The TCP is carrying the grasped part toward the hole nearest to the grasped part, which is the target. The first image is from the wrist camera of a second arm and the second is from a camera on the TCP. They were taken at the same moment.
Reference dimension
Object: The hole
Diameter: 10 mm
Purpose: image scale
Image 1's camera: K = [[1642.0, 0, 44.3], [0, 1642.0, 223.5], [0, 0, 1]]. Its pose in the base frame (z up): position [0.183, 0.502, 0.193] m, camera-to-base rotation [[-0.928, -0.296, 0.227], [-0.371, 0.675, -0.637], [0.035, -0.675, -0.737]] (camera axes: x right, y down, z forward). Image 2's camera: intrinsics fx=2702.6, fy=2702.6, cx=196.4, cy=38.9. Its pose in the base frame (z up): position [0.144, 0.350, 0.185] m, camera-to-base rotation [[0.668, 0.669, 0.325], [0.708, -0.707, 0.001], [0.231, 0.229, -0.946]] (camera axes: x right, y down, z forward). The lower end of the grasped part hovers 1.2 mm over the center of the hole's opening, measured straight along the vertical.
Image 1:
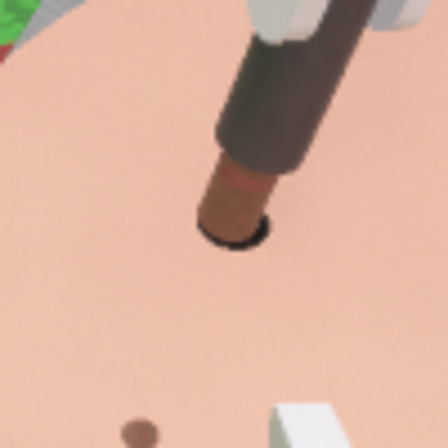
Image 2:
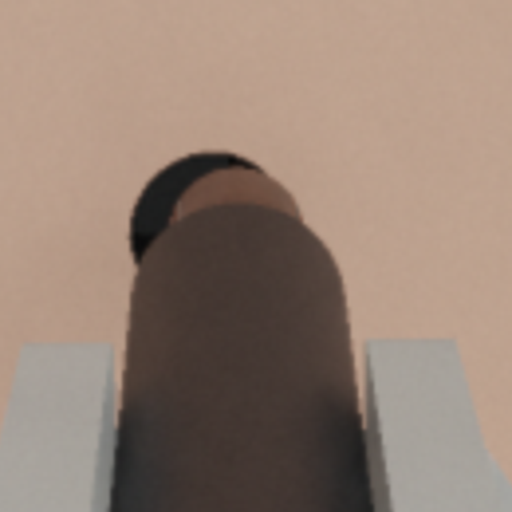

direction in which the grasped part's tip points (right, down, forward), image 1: [-0.25, 0.73, 0.64]
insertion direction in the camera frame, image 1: [-0.04, 0.68, 0.74]
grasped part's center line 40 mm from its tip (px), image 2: x=240, y=472
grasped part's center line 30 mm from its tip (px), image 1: x=297, y=55
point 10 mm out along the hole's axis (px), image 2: x=245, y=276
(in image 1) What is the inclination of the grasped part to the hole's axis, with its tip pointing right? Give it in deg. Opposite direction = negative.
-11
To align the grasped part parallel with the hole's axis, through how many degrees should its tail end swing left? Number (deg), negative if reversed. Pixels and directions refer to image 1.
11
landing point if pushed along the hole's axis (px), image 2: x=232, y=224
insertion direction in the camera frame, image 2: [-0.23, -0.23, 0.95]
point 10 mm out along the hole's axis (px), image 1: x=242, y=174
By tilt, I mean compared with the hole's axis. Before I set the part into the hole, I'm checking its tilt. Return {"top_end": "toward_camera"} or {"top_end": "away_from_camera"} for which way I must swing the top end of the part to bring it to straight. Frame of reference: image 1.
{"top_end": "toward_camera"}
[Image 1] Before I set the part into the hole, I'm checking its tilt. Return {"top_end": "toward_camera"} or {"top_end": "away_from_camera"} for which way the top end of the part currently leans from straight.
{"top_end": "away_from_camera"}
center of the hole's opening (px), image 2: x=208, y=229
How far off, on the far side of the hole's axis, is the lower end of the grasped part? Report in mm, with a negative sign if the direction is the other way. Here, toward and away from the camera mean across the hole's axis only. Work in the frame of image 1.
-1.1
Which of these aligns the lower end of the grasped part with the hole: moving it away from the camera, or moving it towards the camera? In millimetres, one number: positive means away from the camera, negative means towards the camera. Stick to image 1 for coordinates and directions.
1.1
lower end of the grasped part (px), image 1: x=225, y=221
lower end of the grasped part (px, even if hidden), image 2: x=237, y=229
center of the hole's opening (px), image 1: x=233, y=223
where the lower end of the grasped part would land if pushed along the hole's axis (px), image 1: x=224, y=227
